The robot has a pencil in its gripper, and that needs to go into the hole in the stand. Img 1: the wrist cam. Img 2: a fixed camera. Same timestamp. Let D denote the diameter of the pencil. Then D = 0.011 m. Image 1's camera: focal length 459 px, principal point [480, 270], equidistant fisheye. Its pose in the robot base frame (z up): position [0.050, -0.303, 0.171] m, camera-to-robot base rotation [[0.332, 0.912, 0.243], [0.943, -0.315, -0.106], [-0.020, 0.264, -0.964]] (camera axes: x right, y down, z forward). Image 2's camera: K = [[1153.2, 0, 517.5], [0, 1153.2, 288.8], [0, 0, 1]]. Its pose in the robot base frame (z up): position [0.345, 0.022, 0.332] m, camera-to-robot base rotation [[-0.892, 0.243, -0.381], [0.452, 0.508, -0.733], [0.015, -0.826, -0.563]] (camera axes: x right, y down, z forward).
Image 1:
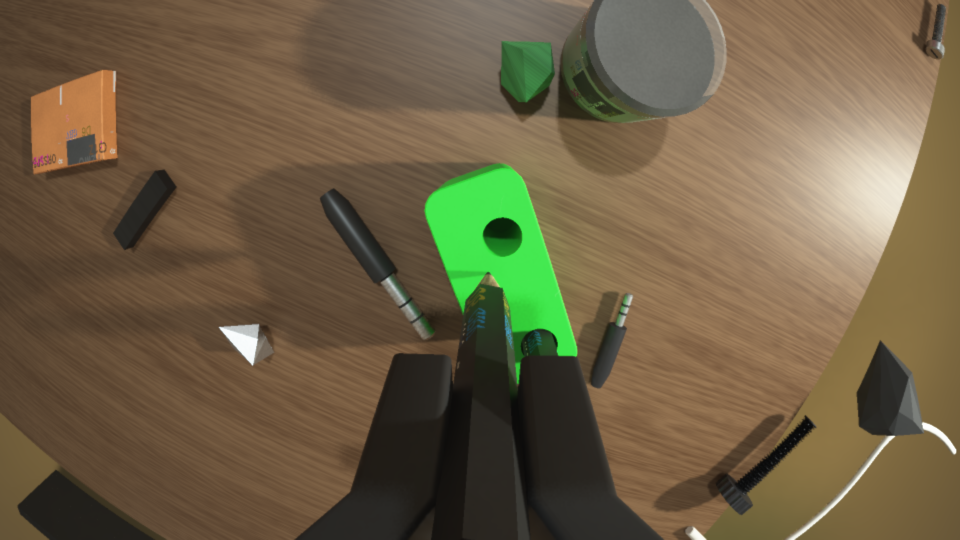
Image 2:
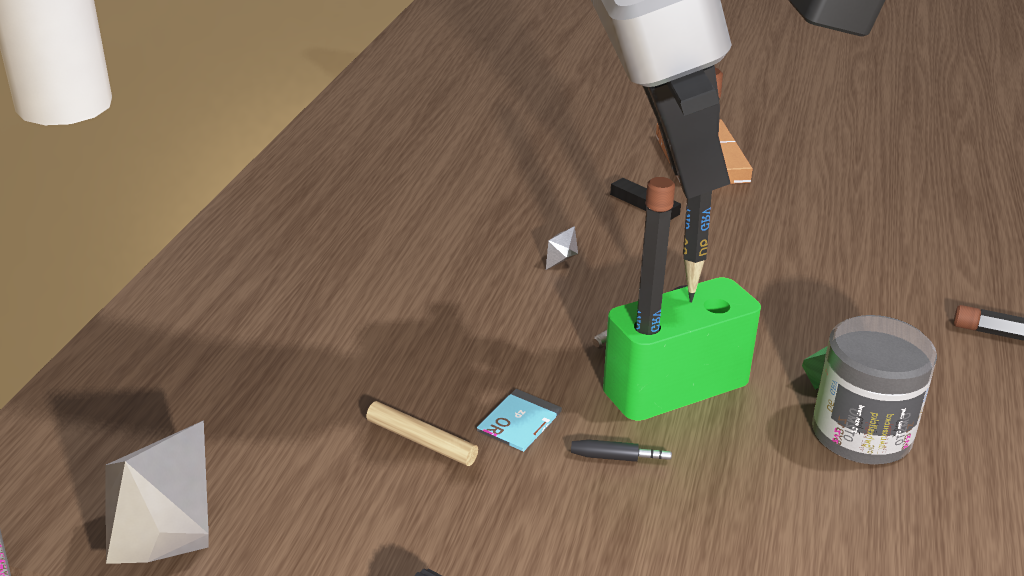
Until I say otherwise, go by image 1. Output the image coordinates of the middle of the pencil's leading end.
[488, 273]
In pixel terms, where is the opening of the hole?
[502, 237]
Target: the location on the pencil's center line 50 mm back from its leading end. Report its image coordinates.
[486, 353]
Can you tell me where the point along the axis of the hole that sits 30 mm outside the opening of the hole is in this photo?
[506, 263]
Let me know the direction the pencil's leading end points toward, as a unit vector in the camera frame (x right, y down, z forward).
[0.02, -0.30, 0.95]
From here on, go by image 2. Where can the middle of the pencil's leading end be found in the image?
[691, 302]
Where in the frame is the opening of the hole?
[716, 305]
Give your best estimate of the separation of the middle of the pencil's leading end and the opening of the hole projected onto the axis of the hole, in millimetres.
0.2 mm
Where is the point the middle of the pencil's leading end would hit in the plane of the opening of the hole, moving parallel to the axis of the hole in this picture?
[690, 302]
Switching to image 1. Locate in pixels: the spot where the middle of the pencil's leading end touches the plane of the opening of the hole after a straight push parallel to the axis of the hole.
[488, 273]
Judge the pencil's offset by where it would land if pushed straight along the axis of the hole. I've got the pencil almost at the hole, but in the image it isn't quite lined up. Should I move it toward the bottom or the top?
top
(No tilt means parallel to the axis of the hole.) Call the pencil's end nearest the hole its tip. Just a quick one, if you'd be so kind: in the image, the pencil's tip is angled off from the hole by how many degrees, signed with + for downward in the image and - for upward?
-2°
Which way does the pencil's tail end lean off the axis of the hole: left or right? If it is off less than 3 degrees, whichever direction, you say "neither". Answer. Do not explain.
neither
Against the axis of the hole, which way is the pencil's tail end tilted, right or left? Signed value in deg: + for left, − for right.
0
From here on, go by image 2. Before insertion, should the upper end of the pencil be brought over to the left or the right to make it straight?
right
